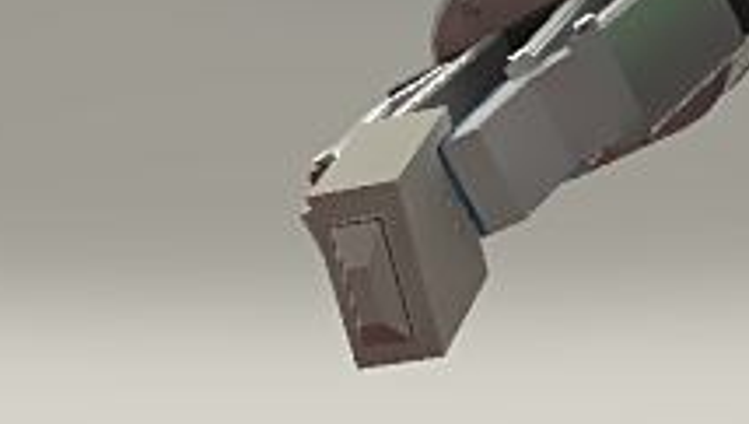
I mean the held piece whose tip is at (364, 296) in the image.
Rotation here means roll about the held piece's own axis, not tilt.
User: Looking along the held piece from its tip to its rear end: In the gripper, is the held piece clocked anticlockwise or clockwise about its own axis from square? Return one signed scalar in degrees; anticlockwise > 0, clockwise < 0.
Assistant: -17

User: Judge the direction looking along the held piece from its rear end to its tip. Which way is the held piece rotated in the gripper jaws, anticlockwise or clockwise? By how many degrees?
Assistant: Anticlockwise, 17°

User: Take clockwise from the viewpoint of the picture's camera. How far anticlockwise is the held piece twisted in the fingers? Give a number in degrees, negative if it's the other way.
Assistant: -17

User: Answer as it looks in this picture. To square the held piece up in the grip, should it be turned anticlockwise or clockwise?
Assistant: Anticlockwise
